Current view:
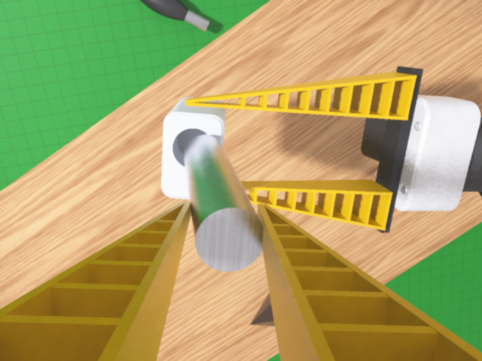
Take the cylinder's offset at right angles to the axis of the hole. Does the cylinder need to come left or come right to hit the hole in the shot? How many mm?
Left, 4.9 mm
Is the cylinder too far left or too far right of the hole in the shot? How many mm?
Right, 4.9 mm
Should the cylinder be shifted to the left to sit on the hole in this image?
Yes
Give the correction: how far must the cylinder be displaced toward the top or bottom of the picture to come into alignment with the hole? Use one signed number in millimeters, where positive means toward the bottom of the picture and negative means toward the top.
-1.5 mm
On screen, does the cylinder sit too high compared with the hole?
No
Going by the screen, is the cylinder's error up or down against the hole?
The error is down on the screen.
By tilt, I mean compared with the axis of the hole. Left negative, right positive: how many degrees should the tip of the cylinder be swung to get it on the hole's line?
7.8°
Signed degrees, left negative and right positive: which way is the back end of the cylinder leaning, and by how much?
+7.8°
